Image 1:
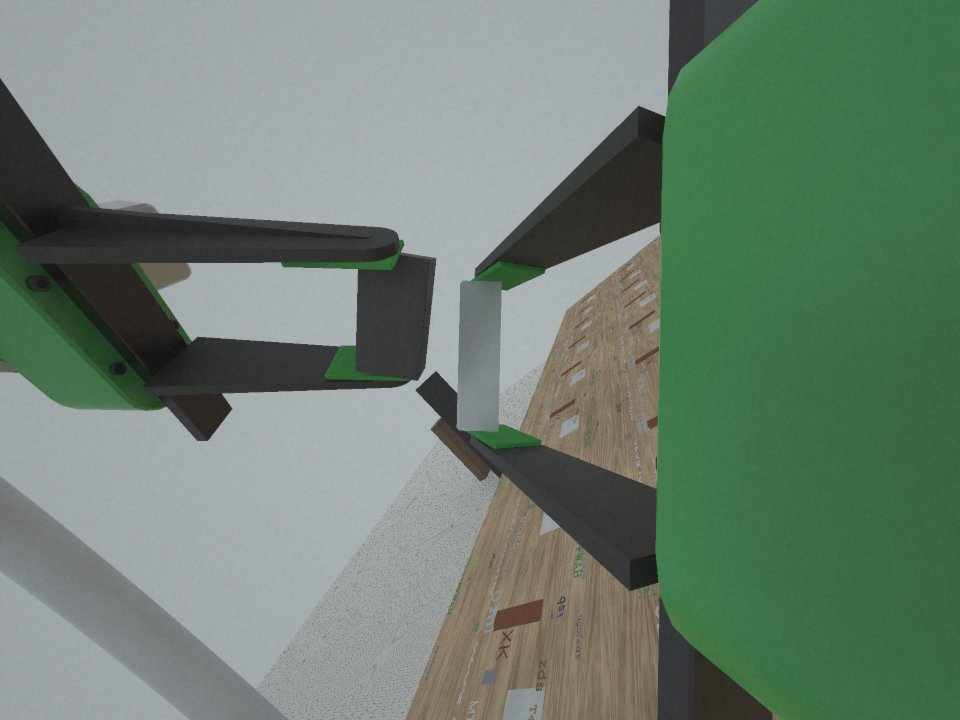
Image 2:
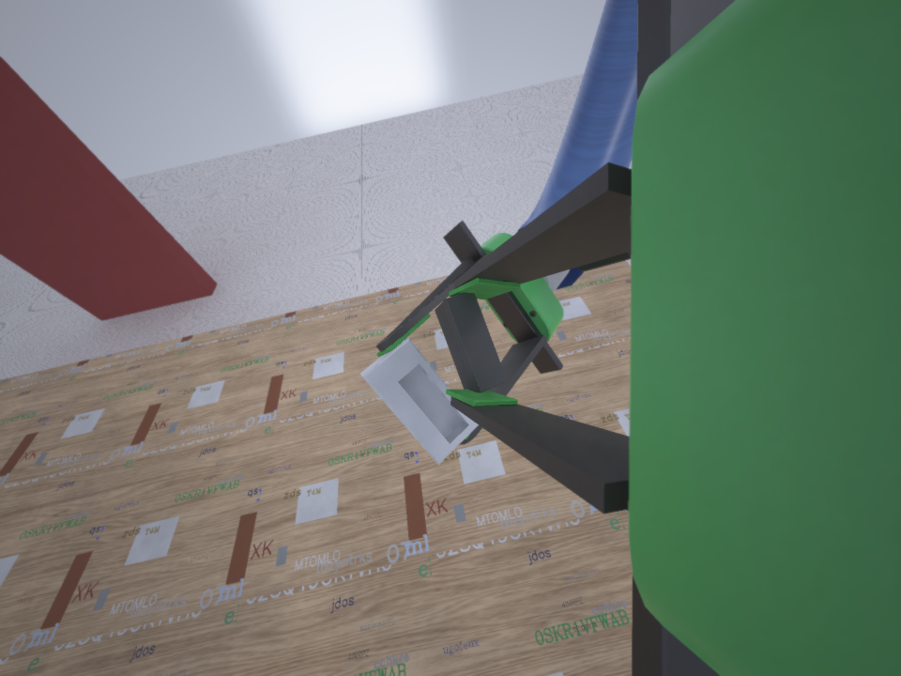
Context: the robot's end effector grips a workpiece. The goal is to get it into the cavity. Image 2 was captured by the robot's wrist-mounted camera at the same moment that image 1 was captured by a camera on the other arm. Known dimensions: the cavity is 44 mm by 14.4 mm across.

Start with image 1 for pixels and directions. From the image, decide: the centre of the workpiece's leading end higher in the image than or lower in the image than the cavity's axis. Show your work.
Leading end at (427, 319), cavity at (459, 366)
Gap along the axis ≈ 10.7 mm
Pushed straight in, it lands at (456, 320)
Its miss has a component of 45.0 px up in the image
Scale that way ≈ 2.45 px/mm
Offset = 45.0 / 2.45 = 18.4 mm
So: higher

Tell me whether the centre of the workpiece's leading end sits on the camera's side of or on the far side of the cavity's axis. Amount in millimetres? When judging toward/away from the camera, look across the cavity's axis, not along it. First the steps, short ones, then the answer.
Image 1: leading end at (427, 319), cavity at (459, 366)
Image 2: leading end at (461, 346), cavity at (434, 404)
Let g be the gap along the axis, d the offset away from image 1's camera, and s the offset downward in image 1
s ≈ -18.3 mm
In image 1 it looks 12.2 mm out along the axis: 1.0 g - 0.06 d = 12.2
In image 2 it looks -31.7 mm across the axis (down is positive): 0.93 d + 0.36 s = -31.7
Solving: g = 10.6 mm, d = -27.0 mm
So: camera's side, 27.0 mm

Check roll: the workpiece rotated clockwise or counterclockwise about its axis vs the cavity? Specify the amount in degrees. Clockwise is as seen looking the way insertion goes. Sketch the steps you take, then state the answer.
Across its leading end, its midline runs from (421, 374) to (433, 258)
Matched to the cavity, that would run from (417, 378) to (436, 261)
So it's rolled about 20° clockwise
So: clockwise, 20 deg

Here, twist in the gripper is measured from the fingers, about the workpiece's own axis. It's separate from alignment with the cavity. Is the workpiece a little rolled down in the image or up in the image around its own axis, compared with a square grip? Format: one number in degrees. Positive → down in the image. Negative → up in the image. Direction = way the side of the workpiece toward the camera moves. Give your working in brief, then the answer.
Across its leading end, its midline runs from (421, 374) to (433, 258)
Square in the fingers, that would run from (426, 363) to (428, 264)
So it's rolled about 21° up in the image
So: -21

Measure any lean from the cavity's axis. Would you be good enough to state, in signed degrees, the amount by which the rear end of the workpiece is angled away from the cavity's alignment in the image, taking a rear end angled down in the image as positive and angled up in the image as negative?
-8°

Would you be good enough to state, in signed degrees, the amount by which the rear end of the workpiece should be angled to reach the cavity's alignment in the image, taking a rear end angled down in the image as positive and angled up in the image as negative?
+8°
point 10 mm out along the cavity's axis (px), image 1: (437, 365)
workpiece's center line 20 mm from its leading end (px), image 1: (373, 311)
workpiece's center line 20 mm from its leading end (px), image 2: (474, 341)
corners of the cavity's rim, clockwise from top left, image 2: (397, 382), (419, 363), (469, 425), (449, 444)
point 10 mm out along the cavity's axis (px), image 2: (440, 407)
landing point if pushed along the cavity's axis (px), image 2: (454, 346)
